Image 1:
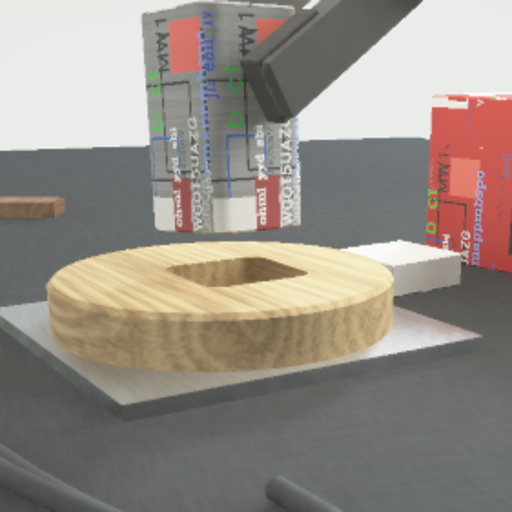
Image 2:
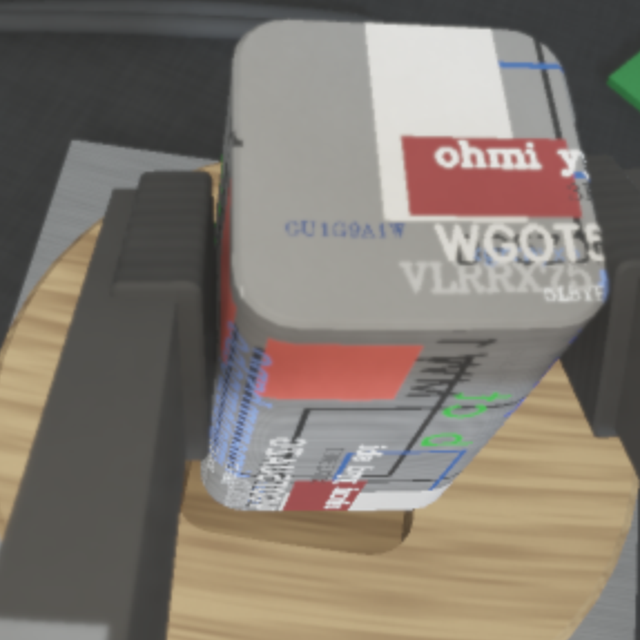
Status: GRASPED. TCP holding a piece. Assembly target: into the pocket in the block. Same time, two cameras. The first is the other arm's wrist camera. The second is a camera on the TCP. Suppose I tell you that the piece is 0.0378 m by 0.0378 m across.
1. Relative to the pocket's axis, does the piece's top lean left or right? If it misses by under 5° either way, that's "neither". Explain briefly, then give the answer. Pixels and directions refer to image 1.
Lower end at (228, 227)
50 mm back along its center line: (220, 67)
If it were straight, that would be at (223, 66)
The difference has a component of 2.7 px left
At about 3.2 px/mm, that's 2.7 / 3.2 = 0.8 mm
Its top leans asin(0.8 / 50) = 1° that way, so its lower end points right
So: neither
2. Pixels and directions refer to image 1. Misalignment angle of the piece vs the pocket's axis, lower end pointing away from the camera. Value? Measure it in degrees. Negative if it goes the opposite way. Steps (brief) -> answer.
If it were straight, the piece would be seen about 80° from end-on
It's seen about 85° from end-on
Its top leans 85 - 80 = 5° farther from the camera, so its lower end points closer to the camera
So: -5
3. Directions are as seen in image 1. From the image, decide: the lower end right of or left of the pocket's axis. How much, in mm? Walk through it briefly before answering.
Lower end at (228, 227), pocket at (235, 271)
Gap along the axis ≈ 14.3 mm
Pushed straight in, it lands at (229, 270)
Its miss has a component of 6.5 px left
Scale that way ≈ 2.99 px/mm
Offset = 6.5 / 2.99 = 2.2 mm
So: Left, 2.2 mm
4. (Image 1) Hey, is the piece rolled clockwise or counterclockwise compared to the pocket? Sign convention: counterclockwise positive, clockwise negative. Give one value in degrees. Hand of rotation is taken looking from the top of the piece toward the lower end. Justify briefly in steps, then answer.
Across its lower end, its midline runs from (182, 232) to (270, 223)
Matched to the pocket, that would run from (177, 231) to (275, 224)
So it's rolled about 10° counterclockwise
So: 10
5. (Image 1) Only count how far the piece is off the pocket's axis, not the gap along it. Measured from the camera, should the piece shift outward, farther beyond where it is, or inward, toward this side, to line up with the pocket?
Inward
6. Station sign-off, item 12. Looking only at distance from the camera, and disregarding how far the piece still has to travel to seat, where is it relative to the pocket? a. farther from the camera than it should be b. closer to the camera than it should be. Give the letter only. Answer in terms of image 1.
a
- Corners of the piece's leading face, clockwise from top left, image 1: (151, 229), (237, 221), (305, 225), (216, 235)
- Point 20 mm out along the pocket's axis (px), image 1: (234, 210)
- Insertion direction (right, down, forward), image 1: [0.01, 0.93, 0.36]
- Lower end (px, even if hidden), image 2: (323, 396)
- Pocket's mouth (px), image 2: (305, 436)
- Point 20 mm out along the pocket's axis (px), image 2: (313, 389)
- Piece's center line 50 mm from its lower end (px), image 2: (386, 239)
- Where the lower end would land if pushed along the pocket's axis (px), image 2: (317, 429)
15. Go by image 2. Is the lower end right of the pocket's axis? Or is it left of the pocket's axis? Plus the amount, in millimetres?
Right, 1.7 mm
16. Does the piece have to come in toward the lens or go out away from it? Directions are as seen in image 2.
in
